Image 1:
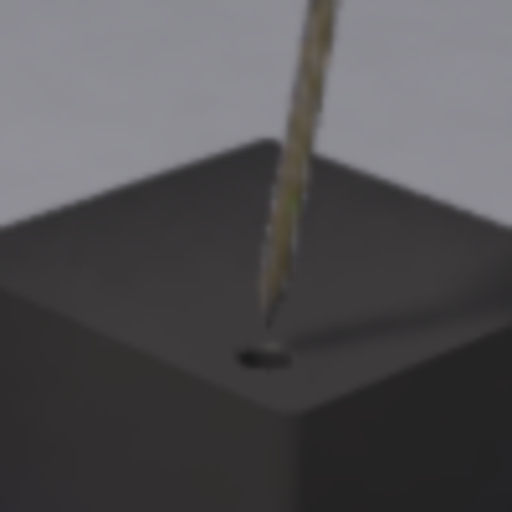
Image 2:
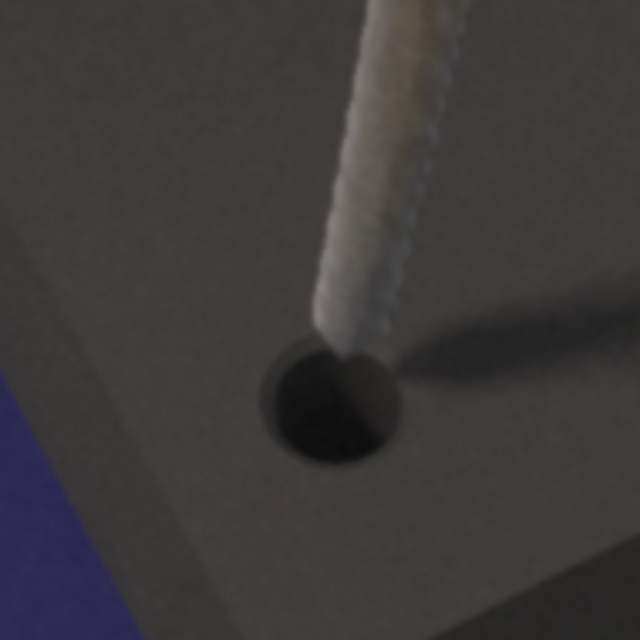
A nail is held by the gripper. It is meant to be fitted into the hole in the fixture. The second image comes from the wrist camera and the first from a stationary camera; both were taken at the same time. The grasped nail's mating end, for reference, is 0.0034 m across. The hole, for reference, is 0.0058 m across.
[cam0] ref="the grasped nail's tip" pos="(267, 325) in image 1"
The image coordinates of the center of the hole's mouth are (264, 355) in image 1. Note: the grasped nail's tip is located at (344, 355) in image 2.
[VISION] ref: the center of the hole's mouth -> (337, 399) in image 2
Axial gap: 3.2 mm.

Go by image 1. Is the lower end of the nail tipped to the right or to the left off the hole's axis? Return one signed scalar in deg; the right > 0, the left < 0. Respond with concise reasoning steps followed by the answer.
Lower end at (267, 325)
30 mm back along its center line: (311, 70)
If it were straight, that would be at (277, 58)
The difference has a component of 34.2 px to the right
At about 9.73 px/mm, that's 34.2 / 9.73 = 3.5 mm
Its top leans asin(3.5 / 30) = 7° that way, so its lower end points to the left
Final answer: -7
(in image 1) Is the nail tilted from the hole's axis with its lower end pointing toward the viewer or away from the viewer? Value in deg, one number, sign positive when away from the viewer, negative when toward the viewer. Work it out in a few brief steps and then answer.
If it were straight, the nail would be seen about 66° from end-on
It's seen about 62° from end-on
Its top leans 66 - 62 = 4° toward the viewer, so its lower end points away from the viewer
Final answer: 4
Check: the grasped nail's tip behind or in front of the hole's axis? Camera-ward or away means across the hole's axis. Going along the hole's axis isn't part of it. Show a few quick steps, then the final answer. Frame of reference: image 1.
Image 1: lower end at (267, 325), hole at (264, 355)
Image 2: lower end at (344, 355), hole at (337, 399)
Let g be the gap along the axis, d the offset away from image 1's camera, and s the offset to the right in image 1
s ≈ 0.1 mm
In image 1 it looks 3.2 mm out along the axis: 0.91 g + 0.41 d = 3.2
In image 2 it looks 1.9 mm out along the axis: 0.45 g + 0.84 d - 0.31 s = 1.9
Solving: g = 3.3 mm, d = 0.5 mm
Final answer: behind
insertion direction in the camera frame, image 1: [-0.03, 0.96, 0.29]
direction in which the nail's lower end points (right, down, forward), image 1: [-0.14, 0.92, 0.37]
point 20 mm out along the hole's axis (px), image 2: (332, 172)
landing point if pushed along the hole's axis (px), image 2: (344, 388)
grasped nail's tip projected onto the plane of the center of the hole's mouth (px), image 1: (265, 353)
